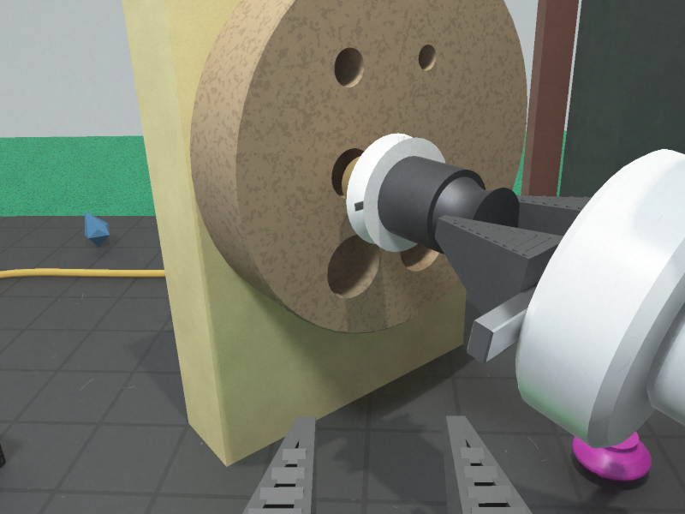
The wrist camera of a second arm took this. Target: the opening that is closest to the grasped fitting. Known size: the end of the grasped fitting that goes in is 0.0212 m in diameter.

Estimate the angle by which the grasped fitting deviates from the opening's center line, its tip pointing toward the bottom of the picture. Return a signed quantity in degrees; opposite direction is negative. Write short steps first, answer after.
Tip at (360, 180)
50 mm back along its center line: (451, 210)
If it were straight, that would be at (450, 210)
The difference has a component of 0.0 px toward the top of the picture
At about 2.84 px/mm, that's 0.0 / 2.84 = 0.0 mm
Its tail end leans asin(0.0 / 50) = 0° that way
So: 0
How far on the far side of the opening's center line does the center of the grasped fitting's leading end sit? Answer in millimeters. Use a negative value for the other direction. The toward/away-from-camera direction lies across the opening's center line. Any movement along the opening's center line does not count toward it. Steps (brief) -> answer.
Tip at (360, 180), opening at (351, 173)
Gap along the axis ≈ 5.4 mm
Pushed straight in, it lands at (352, 177)
Its miss has a component of 1.8 px further from the camera
Scale that way ≈ 1.79 px/mm
Offset = 1.8 / 1.79 = 1.0 mm
So: 1.0
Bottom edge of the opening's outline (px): (343, 198)
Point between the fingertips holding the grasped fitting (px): (465, 215)
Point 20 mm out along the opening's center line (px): (383, 184)
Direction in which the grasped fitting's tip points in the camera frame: [-0.62, -0.30, 0.73]
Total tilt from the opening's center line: 0°
